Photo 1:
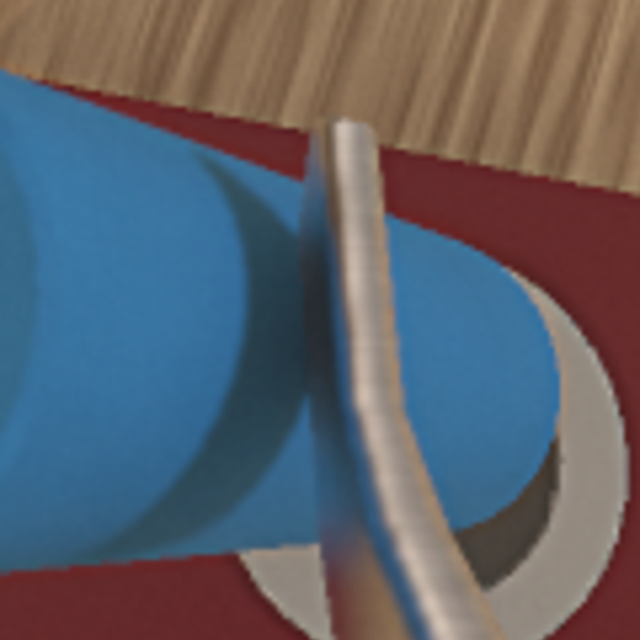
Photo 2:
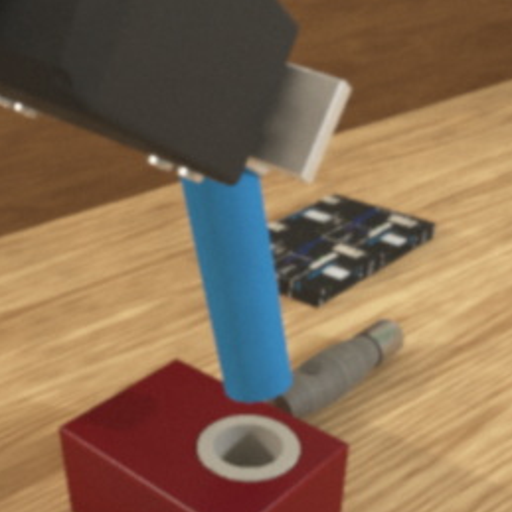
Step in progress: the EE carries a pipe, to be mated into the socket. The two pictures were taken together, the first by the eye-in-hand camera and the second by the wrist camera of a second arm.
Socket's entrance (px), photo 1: (416, 453)
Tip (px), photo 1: (415, 381)
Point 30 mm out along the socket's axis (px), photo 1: (407, 447)
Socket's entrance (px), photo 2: (248, 445)
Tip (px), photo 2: (258, 384)
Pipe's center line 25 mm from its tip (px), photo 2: (246, 319)
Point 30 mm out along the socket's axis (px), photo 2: (249, 376)
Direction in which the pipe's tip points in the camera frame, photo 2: [0.21, 0.85, 0.48]
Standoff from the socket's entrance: 23.7 mm
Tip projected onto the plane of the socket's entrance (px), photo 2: (256, 438)
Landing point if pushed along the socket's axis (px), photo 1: (422, 392)
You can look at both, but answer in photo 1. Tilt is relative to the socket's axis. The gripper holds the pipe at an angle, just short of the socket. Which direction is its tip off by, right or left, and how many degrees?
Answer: Right, 12 degrees
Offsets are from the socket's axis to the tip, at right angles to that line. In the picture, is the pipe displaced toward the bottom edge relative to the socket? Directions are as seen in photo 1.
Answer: No
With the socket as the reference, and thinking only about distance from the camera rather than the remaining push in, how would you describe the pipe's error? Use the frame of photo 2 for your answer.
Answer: Further from the camera than the target
